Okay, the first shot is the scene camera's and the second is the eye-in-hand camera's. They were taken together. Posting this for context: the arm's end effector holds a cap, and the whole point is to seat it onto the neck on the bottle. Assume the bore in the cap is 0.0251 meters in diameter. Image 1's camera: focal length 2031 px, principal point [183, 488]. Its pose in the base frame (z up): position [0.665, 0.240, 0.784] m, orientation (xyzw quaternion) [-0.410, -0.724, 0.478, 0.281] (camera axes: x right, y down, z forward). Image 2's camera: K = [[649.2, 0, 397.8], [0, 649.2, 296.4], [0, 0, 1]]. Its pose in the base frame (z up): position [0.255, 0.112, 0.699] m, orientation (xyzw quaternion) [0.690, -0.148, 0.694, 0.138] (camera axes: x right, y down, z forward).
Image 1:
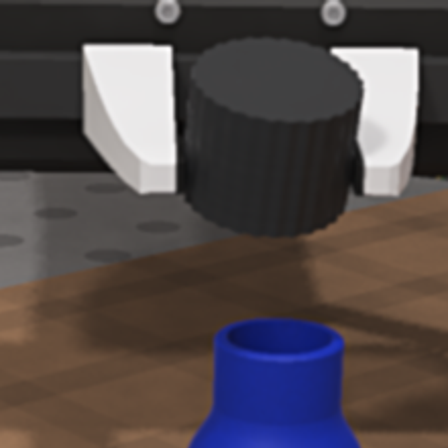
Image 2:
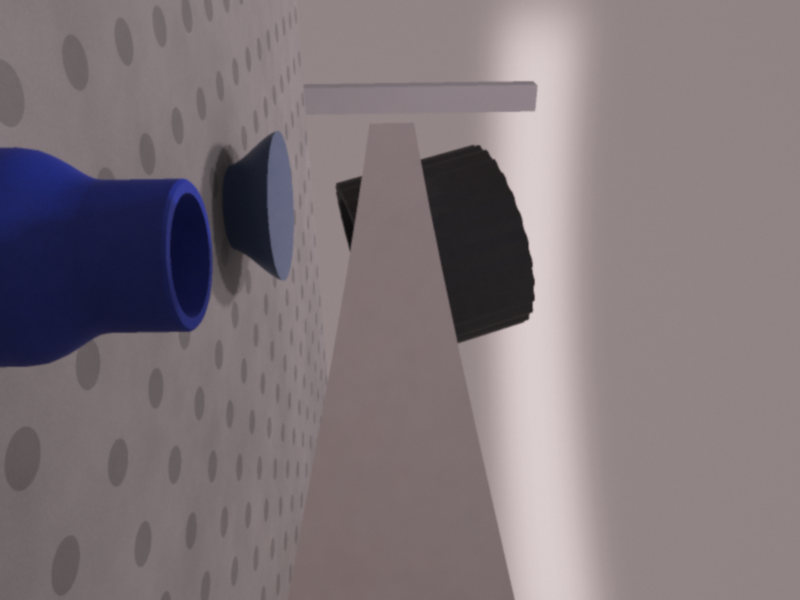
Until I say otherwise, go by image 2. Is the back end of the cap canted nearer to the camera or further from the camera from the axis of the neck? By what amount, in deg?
8° further
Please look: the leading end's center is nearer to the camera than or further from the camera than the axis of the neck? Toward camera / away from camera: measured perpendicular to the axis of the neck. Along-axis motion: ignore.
further
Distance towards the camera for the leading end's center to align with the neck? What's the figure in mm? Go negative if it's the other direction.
1.8
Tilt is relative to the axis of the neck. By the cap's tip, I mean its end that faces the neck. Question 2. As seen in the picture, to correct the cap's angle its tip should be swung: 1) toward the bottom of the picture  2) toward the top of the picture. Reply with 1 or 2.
2
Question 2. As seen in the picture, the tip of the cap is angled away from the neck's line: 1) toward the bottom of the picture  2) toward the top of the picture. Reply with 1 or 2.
1
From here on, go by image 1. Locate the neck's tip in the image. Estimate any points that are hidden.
[279, 337]
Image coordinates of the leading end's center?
[263, 192]
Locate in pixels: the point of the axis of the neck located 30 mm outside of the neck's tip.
[285, 175]
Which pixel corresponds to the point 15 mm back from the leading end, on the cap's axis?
[273, 118]
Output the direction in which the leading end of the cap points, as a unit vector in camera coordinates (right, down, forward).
[-0.09, 0.77, 0.63]
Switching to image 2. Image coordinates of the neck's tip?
[191, 255]
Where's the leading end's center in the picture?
[362, 274]
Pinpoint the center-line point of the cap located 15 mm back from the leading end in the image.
[451, 248]
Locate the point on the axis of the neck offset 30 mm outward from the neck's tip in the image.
[384, 252]
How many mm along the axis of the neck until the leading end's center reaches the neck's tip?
26.5 mm
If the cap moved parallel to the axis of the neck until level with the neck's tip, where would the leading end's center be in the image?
[196, 277]
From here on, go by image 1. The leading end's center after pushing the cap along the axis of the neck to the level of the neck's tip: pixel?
[259, 334]
